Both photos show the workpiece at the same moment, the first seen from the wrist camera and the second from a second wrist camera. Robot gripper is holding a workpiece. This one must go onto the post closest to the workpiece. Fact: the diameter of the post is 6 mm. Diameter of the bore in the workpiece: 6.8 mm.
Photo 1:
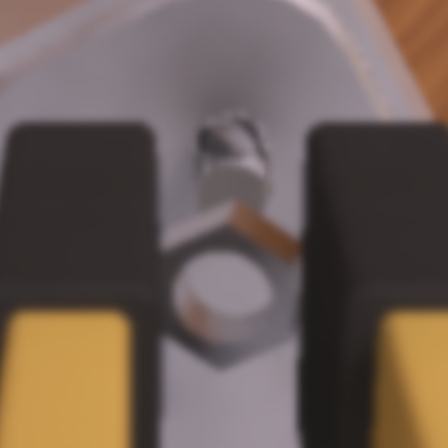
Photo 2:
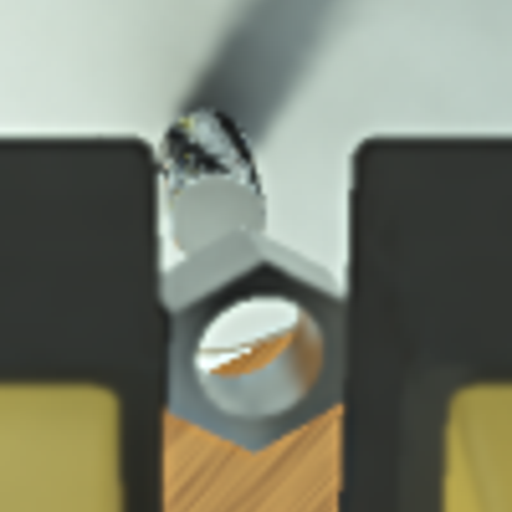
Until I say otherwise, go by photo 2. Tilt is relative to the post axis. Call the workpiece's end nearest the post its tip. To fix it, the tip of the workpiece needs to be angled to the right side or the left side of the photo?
It needs to be angled to the right side.
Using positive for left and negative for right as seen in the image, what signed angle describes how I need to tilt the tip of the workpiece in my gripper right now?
-9°
